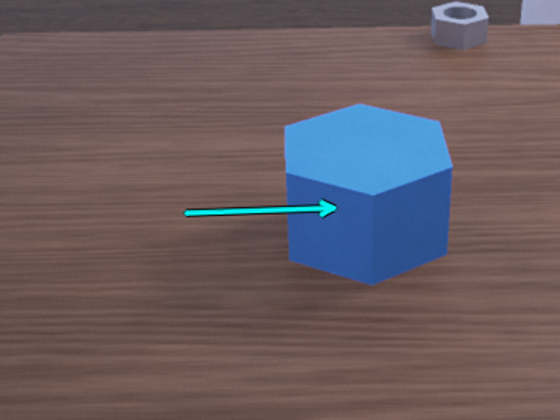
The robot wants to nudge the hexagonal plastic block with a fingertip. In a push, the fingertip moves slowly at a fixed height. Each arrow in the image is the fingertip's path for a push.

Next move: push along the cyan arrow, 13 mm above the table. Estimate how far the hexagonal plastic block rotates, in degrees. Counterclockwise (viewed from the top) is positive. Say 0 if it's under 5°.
0
